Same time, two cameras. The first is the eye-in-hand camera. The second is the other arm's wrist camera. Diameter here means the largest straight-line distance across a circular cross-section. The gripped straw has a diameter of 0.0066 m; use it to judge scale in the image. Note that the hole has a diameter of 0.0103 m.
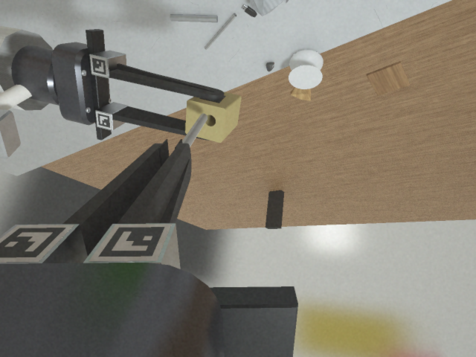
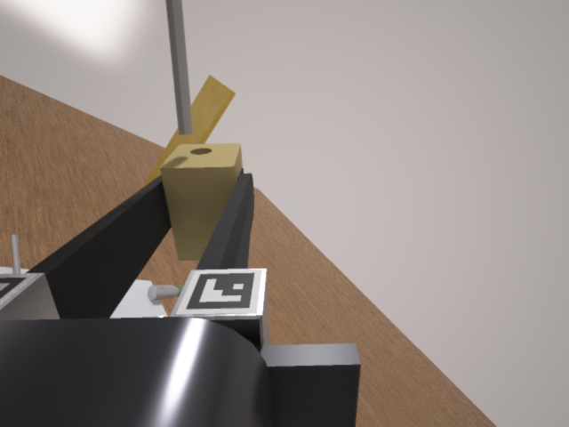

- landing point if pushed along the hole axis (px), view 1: [207, 114]
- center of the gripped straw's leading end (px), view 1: [203, 117]
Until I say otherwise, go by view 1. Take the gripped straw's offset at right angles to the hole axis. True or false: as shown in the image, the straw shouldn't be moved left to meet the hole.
True
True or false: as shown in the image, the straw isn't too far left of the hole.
False
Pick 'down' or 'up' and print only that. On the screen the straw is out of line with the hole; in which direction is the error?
up
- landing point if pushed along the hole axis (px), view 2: [188, 153]
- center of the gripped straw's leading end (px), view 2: [186, 134]
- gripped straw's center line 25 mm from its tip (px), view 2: [180, 76]
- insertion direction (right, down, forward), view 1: [0.27, -0.47, 0.84]
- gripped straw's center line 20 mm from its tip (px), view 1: [197, 126]
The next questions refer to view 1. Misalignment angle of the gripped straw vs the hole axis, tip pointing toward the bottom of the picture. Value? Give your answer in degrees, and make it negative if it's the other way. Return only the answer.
-2
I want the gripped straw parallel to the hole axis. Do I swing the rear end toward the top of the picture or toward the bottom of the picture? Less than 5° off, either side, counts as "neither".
neither
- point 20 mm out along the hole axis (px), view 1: [201, 128]
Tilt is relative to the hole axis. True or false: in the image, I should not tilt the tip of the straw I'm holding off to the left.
True
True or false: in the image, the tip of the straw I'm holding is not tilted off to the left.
False
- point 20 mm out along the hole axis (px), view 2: [195, 108]
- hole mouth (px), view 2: [201, 151]
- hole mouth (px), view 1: [210, 120]
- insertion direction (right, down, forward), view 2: [0.01, 0.89, 0.46]
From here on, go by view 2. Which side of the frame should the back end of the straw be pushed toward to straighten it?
Left
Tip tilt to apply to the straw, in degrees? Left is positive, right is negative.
-3°
